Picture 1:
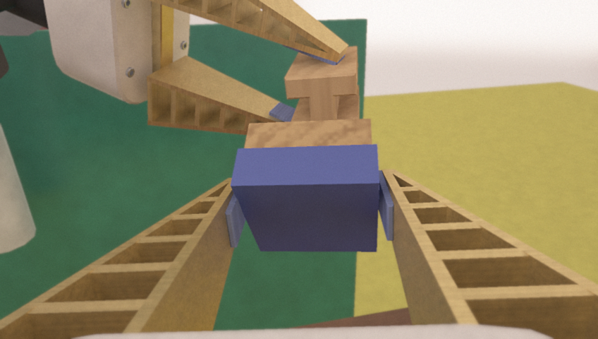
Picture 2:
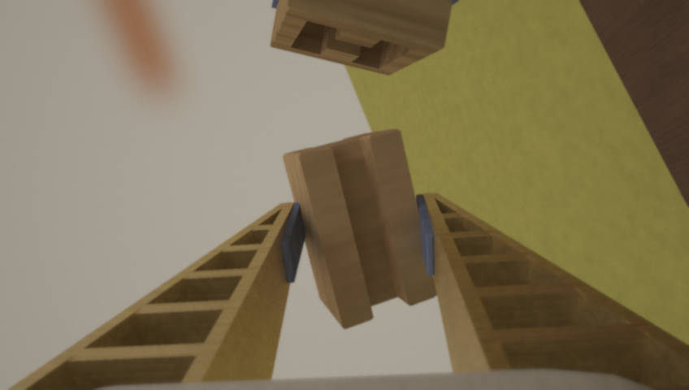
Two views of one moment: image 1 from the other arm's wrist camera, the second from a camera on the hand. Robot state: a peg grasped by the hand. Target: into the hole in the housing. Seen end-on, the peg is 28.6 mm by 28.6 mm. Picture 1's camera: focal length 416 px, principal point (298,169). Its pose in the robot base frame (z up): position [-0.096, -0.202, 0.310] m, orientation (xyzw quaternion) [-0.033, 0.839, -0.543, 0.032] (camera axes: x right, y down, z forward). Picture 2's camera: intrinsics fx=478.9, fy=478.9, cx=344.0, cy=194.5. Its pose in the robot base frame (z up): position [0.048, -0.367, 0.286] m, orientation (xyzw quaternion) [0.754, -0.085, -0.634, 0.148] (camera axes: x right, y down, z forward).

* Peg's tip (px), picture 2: (336,141)
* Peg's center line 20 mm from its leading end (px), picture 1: (326,94)
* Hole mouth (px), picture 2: (347,48)
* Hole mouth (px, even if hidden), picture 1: (314,158)
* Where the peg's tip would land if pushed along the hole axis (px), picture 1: (319,161)
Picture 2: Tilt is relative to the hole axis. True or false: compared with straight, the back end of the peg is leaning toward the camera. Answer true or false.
false
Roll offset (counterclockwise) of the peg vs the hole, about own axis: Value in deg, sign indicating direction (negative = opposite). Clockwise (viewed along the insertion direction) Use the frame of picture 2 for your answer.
-1
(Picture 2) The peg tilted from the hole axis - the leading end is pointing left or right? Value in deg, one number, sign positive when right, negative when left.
-24
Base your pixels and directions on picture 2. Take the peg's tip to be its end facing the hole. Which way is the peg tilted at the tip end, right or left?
Left
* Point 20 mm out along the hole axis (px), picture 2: (335,117)
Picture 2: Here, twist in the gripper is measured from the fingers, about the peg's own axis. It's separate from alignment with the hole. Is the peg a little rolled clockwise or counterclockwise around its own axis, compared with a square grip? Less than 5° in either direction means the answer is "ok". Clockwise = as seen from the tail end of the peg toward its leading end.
Clockwise
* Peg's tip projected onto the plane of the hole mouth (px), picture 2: (352,50)
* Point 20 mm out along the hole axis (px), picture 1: (317,119)
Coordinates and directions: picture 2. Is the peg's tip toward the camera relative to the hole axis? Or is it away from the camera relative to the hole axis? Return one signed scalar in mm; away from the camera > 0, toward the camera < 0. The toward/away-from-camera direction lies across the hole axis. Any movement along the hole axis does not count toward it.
2.1
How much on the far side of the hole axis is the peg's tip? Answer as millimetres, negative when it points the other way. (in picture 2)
2.1
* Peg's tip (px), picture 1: (322,110)
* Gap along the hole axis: 26.6 mm
